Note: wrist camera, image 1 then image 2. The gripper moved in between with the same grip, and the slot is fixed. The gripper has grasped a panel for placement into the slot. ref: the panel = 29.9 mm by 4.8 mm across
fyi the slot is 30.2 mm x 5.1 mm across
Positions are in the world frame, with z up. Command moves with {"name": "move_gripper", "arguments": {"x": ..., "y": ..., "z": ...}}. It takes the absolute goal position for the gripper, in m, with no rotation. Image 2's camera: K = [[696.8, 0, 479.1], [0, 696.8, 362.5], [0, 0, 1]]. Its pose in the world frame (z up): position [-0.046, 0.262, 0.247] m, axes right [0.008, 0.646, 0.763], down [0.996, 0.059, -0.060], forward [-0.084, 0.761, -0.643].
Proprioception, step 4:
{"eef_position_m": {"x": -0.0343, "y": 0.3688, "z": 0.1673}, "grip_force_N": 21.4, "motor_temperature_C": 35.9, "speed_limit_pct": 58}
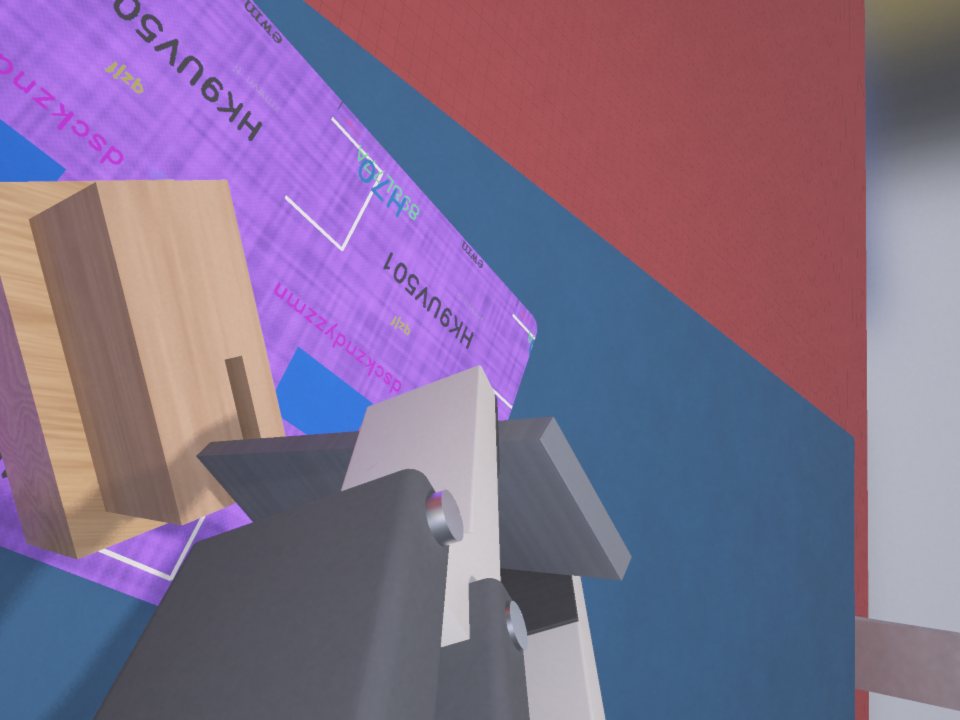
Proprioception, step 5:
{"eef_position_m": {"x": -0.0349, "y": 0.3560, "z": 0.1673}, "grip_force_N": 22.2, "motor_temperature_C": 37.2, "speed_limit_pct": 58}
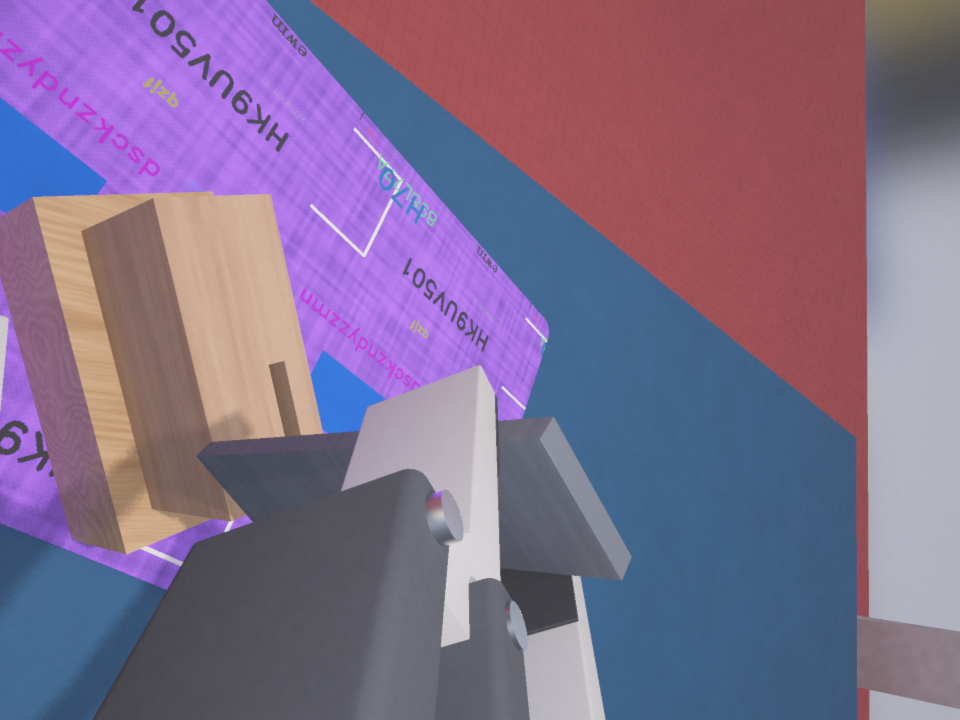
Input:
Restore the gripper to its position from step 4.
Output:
{"name": "move_gripper", "arguments": {"x": -0.0343, "y": 0.3688, "z": 0.1673}}
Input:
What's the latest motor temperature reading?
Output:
37.2 C
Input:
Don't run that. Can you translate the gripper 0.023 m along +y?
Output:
{"name": "move_gripper", "arguments": {"x": -0.0349, "y": 0.3790, "z": 0.1673}}
